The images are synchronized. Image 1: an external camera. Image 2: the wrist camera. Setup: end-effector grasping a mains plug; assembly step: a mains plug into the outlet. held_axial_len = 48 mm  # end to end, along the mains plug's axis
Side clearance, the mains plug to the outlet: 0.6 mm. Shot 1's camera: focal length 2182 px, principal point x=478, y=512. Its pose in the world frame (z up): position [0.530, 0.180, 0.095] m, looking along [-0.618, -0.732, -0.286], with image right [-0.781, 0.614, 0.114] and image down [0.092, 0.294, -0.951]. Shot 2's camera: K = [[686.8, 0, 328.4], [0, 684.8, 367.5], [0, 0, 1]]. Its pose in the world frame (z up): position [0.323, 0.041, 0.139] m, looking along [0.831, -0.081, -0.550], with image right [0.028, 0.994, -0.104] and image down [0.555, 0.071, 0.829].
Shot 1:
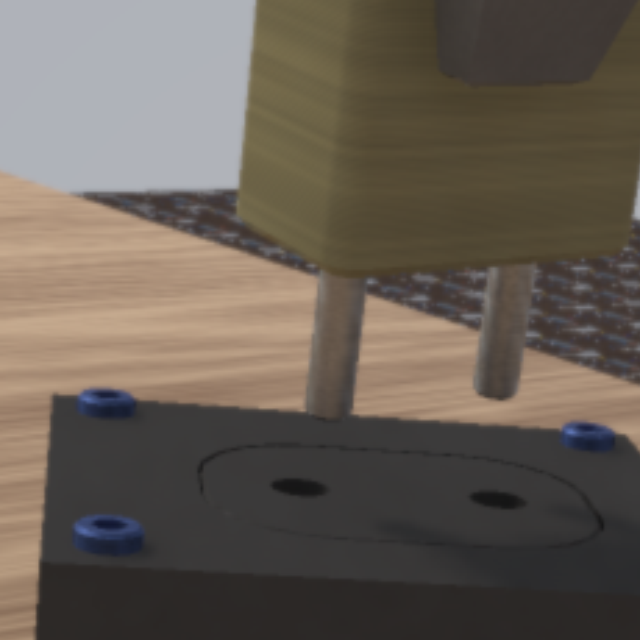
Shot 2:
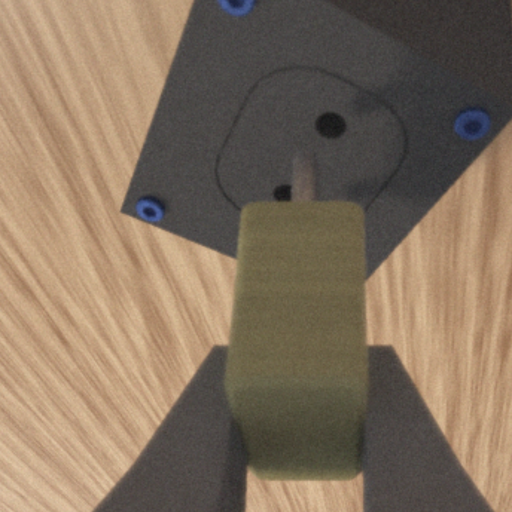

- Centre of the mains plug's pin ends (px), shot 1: x=413, y=404
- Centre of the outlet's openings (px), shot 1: x=400, y=493
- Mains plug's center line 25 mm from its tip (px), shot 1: x=447, y=140
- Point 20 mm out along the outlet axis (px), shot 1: x=422, y=286
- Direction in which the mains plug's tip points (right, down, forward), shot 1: [-0.13, 0.91, 0.38]
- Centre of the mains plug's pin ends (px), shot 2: x=308, y=199
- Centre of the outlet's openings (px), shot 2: x=307, y=162
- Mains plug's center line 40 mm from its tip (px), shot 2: x=302, y=394
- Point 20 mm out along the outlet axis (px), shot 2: x=293, y=240
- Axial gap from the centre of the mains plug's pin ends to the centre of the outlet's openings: 9.2 mm
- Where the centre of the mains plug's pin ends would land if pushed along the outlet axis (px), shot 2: x=314, y=165
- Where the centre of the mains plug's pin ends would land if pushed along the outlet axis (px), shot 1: x=403, y=498
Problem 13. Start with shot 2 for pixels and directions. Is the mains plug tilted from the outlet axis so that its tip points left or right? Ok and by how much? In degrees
Left, 6 degrees
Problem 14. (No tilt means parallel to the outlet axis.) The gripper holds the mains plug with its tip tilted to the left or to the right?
The tip is tilted to the left.
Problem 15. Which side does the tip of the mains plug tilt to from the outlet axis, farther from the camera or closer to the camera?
Closer
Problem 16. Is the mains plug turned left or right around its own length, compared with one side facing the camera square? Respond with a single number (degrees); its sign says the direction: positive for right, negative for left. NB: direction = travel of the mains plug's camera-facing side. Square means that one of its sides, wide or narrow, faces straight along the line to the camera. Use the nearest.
-4
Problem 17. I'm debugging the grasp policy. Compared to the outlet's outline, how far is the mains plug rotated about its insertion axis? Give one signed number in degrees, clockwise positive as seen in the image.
-28°
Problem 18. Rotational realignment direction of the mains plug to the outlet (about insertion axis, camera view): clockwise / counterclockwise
clockwise
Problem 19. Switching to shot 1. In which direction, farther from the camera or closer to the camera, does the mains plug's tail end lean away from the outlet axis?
Closer
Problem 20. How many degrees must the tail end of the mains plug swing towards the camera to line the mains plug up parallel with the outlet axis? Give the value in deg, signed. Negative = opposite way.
-6
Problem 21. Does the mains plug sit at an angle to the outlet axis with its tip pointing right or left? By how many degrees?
Left, 1 degree
